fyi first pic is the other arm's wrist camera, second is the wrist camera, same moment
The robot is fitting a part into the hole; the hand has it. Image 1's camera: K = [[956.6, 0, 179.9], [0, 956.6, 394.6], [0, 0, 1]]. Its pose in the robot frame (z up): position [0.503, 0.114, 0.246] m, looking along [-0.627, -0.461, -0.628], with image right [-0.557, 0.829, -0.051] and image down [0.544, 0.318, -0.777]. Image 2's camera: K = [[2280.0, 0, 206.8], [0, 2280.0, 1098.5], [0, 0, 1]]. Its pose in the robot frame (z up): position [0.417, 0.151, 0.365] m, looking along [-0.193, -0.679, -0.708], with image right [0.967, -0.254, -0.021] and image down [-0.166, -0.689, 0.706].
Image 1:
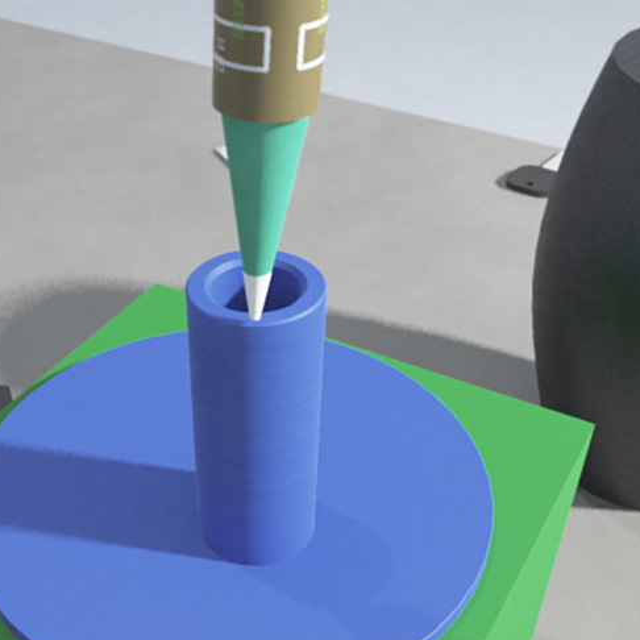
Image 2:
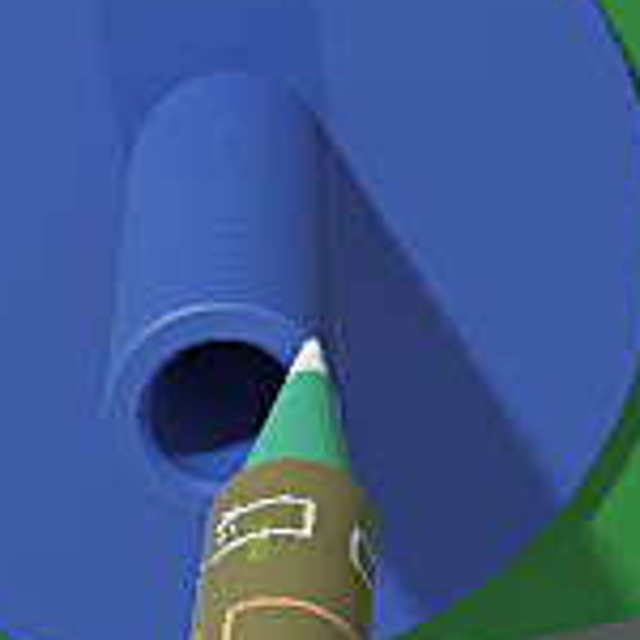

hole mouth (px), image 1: (255, 284)
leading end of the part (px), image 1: (254, 317)
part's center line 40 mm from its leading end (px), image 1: (268, 55)
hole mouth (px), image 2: (224, 418)
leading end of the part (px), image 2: (312, 347)
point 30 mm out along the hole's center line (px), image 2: (219, 587)
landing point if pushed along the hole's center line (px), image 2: (312, 341)
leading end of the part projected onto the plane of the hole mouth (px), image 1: (254, 324)

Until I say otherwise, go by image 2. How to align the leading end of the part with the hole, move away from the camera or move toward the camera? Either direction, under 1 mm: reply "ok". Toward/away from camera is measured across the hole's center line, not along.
away

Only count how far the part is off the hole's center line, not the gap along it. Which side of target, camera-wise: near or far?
Near.

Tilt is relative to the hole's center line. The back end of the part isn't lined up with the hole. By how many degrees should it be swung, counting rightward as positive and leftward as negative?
+3°

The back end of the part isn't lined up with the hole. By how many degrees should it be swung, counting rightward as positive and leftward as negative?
+3°
